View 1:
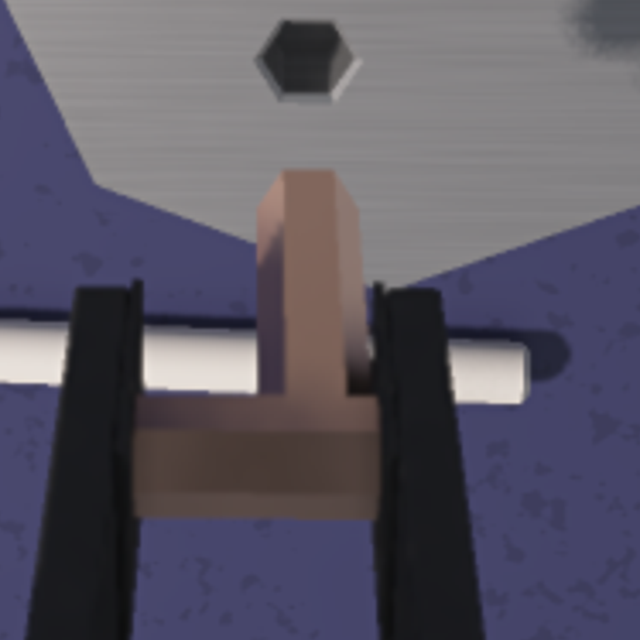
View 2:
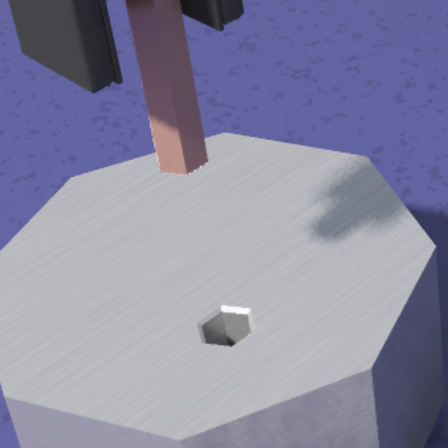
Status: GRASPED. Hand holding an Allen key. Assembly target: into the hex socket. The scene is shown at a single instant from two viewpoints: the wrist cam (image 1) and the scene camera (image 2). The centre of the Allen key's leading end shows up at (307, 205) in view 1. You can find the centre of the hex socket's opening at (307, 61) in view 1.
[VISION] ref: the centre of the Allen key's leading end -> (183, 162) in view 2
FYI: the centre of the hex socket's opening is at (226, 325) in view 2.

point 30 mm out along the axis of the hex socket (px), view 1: (313, 216)
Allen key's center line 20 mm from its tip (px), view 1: (312, 335)
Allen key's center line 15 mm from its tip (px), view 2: (167, 79)
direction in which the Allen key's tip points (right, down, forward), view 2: [0.04, 0.83, 0.55]
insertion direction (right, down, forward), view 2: [0.04, 0.83, 0.55]
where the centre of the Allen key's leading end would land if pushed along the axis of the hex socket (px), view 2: (213, 320)
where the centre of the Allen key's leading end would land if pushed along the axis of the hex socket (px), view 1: (302, 36)
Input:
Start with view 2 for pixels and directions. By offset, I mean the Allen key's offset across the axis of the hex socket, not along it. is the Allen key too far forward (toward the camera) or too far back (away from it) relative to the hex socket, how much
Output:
too far back, 1.9 mm
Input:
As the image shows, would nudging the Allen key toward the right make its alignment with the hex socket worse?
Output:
No
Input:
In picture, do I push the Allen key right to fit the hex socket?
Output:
Yes
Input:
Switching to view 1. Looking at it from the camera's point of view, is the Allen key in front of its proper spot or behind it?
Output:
front
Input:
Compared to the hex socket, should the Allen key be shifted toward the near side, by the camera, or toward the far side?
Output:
Toward the far side, 2.7 mm.
